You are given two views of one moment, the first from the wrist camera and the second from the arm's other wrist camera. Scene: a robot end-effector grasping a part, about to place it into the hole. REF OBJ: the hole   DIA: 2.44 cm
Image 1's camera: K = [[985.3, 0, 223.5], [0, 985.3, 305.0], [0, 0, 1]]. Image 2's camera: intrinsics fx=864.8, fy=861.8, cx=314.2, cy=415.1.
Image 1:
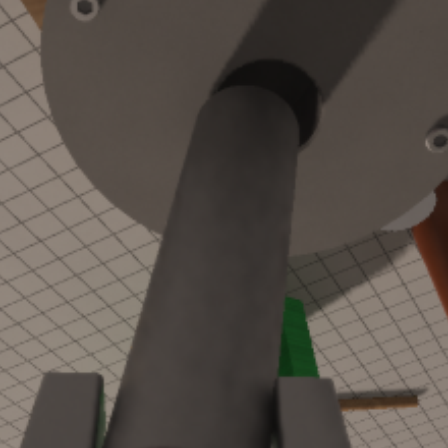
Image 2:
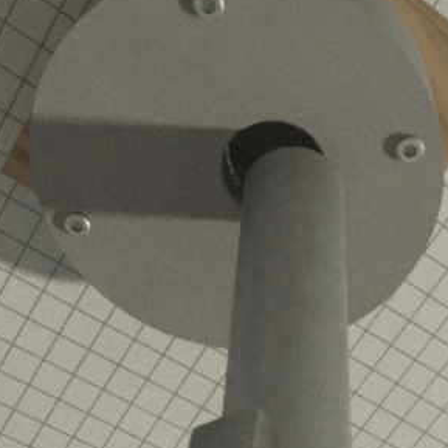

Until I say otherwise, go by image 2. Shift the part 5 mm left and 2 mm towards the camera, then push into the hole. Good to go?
Not yet. Swing the part's rear end 7° towards the camera, pivoting on its tip. Then make that move, and guide it straight in.
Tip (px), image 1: [246, 134]
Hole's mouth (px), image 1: [267, 112]
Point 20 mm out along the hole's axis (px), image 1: [271, 158]
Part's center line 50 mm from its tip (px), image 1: [223, 258]
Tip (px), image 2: [293, 190]
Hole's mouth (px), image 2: [273, 171]
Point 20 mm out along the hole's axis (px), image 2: [268, 211]
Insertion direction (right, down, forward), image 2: [0.02, -0.66, 0.75]
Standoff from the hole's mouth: 4 mm
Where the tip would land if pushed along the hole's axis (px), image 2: [294, 182]
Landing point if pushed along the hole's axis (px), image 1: [246, 125]
